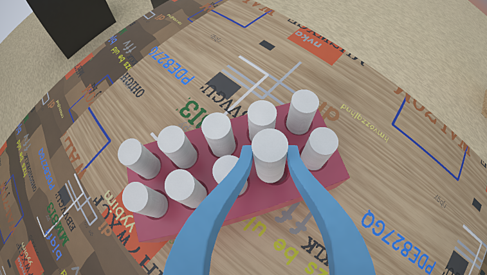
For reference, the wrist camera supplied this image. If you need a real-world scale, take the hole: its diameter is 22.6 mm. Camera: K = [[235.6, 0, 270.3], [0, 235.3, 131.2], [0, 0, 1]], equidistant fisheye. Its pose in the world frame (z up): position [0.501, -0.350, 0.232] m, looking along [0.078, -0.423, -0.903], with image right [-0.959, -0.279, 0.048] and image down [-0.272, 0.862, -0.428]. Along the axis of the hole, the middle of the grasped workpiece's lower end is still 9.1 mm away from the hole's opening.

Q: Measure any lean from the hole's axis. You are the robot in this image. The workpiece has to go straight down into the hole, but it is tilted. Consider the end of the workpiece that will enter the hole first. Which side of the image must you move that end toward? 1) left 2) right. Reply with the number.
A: 1
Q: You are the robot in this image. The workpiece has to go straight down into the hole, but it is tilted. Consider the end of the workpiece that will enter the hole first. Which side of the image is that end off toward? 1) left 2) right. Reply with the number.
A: 2
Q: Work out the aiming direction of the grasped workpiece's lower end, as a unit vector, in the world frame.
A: [-0.05, 0.00, -1.00]
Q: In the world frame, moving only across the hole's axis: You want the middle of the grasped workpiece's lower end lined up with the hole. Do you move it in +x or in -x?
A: -x
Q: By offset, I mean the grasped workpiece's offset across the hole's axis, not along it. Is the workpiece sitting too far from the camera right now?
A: No
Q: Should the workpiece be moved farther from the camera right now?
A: Yes
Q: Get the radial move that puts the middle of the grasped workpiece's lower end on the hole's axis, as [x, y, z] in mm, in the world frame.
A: [-3.5, -3.5, 0.0]
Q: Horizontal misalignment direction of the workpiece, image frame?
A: left
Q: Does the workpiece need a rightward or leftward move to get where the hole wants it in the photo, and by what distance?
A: Rightward, 4 mm
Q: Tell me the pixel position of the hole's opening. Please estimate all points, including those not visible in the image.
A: (274, 169)
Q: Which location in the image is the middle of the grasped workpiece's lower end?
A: (270, 169)
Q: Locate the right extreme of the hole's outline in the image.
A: (288, 172)
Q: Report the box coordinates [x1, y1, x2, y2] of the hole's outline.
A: [261, 157, 288, 183]
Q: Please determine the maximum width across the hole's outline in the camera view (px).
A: 27 px
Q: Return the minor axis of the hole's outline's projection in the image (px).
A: 26 px
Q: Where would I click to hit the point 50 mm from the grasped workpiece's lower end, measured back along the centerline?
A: (269, 144)
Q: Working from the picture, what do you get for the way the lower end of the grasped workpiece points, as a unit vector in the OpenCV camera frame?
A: [0.00, 0.44, 0.90]
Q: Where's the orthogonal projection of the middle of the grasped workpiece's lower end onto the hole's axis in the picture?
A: (275, 166)
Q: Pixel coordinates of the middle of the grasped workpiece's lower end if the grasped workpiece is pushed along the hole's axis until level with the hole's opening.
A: (269, 172)
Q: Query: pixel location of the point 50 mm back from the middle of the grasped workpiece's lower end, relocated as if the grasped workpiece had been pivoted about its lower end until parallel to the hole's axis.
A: (273, 146)
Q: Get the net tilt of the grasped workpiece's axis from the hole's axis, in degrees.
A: 3 deg
